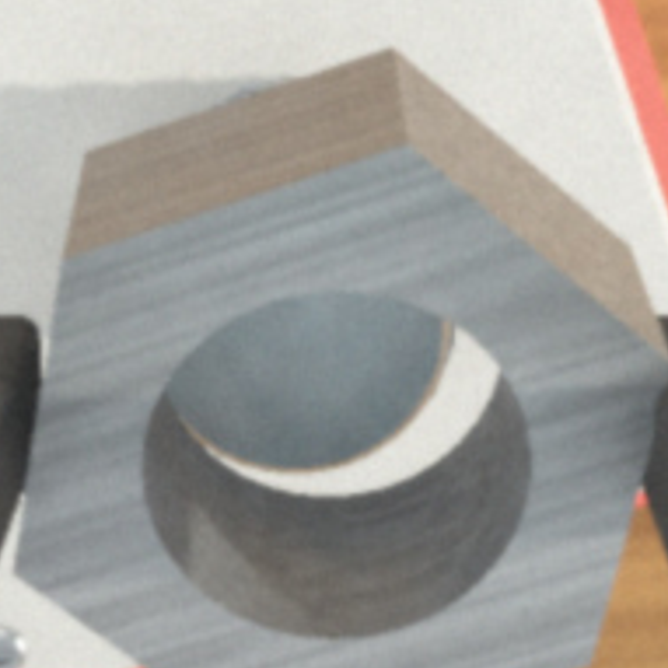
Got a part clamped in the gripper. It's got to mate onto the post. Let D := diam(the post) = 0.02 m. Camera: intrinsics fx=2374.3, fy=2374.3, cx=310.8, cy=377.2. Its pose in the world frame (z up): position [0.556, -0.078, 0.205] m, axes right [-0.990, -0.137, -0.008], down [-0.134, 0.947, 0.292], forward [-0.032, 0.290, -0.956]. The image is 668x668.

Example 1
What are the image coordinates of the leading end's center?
[330, 341]

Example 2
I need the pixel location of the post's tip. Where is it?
[294, 328]

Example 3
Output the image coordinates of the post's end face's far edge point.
[290, 468]

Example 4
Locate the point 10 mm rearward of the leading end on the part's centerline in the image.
[333, 414]

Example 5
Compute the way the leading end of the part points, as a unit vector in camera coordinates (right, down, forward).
[-0.01, -0.42, 0.91]

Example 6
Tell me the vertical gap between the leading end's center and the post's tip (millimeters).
4 mm

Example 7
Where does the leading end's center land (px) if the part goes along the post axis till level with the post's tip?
[330, 324]

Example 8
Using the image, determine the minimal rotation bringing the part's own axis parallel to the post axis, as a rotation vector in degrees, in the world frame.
[7, 2, 0]

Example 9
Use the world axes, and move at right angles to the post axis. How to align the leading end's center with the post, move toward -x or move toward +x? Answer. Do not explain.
+x

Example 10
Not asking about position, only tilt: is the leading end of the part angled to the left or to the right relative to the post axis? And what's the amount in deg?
Left, 1°

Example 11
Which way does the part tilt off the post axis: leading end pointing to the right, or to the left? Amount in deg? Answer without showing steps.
Left, 1°

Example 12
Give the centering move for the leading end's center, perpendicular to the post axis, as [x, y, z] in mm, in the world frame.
[2.1, 0.5, 0.0]

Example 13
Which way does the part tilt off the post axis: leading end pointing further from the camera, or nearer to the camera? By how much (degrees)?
Nearer, 8°

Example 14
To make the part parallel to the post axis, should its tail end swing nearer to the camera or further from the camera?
Nearer

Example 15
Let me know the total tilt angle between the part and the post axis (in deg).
8°

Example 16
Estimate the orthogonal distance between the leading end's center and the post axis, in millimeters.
2 mm
